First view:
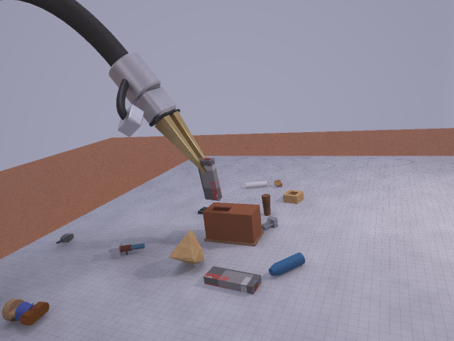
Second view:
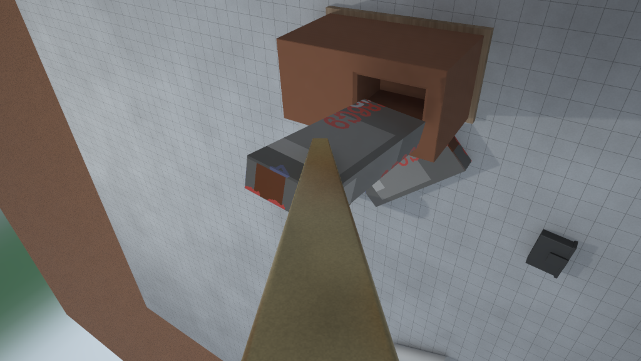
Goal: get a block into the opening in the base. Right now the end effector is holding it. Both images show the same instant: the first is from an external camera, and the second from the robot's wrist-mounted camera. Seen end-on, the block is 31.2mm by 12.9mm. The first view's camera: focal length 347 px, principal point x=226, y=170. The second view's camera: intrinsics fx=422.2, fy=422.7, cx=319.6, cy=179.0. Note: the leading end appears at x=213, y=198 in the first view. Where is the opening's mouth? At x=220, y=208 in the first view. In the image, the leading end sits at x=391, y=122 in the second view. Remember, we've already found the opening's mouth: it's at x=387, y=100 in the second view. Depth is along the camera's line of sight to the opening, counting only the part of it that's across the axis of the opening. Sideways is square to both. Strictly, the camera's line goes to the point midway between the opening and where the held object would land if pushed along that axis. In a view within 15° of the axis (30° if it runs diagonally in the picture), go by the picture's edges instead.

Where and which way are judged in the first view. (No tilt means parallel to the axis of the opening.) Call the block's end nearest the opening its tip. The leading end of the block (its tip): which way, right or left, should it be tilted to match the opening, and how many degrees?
Left, 4.9°
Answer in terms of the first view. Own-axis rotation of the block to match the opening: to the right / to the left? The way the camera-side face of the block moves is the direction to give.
right
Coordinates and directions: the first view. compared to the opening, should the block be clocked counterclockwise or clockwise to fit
counterclockwise
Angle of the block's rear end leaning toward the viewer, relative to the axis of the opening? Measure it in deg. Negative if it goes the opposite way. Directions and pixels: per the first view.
8.8
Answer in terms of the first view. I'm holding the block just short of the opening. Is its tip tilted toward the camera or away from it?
Away from the camera.
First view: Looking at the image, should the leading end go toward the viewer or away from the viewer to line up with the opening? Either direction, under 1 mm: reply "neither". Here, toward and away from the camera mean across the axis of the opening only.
toward
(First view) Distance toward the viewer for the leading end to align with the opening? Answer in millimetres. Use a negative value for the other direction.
5.2
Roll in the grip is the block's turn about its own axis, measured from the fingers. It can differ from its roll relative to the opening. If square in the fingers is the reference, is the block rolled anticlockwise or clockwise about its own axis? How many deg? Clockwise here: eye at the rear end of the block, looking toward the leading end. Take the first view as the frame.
clockwise, 7.1°
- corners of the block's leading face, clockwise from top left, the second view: x=366, y=100, x=424, y=122, x=417, y=145, x=361, y=122
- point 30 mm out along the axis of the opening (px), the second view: x=358, y=125
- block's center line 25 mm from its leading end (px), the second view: x=366, y=137
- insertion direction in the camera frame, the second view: [0.55, -0.51, 0.66]
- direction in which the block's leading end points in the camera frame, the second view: [0.54, -0.37, 0.76]
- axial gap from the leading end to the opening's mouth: 19.9 mm
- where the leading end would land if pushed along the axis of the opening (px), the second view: x=408, y=105
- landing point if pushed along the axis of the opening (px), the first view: x=215, y=208
